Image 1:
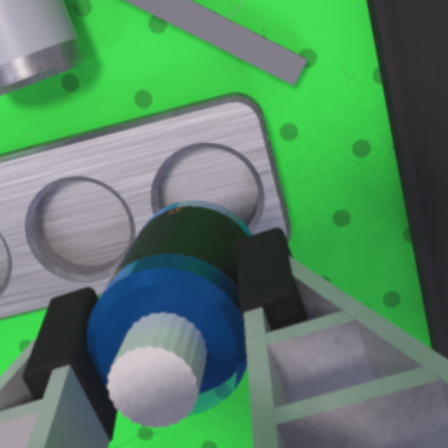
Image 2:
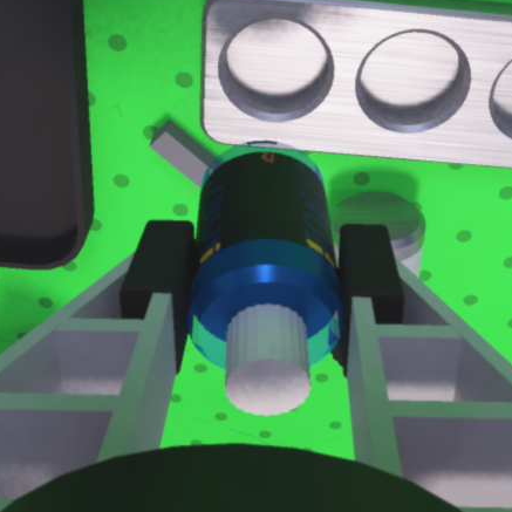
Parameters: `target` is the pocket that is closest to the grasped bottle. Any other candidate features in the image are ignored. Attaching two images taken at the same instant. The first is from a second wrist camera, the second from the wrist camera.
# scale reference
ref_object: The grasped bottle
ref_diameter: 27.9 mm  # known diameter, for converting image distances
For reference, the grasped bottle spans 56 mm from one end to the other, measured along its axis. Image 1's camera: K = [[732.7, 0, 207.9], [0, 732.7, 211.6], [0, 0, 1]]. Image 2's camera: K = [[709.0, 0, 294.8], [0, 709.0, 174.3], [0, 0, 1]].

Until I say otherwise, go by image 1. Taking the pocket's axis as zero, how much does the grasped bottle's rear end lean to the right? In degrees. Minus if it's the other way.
-3

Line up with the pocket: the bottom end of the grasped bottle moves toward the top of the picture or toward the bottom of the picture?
down

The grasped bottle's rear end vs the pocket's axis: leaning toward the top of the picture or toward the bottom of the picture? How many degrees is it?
down, 1°
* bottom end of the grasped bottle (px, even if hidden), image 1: (197, 257)
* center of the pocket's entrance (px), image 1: (207, 199)
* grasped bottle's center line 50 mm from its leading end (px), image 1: (159, 367)
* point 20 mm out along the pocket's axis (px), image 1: (203, 217)
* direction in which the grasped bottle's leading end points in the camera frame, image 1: [0.11, -0.29, 0.95]
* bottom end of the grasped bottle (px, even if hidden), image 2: (262, 188)
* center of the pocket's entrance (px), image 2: (276, 71)
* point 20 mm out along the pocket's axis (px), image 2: (274, 103)
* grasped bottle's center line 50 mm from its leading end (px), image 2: (267, 358)
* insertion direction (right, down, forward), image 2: [0.00, -0.56, 0.83]
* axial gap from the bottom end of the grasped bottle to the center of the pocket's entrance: 57.9 mm
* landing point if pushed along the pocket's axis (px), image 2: (271, 75)
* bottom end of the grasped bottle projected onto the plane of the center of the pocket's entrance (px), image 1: (210, 192)

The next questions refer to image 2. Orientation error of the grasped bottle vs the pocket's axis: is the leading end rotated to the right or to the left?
left

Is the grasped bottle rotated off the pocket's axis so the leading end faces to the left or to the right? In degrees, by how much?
left, 3°
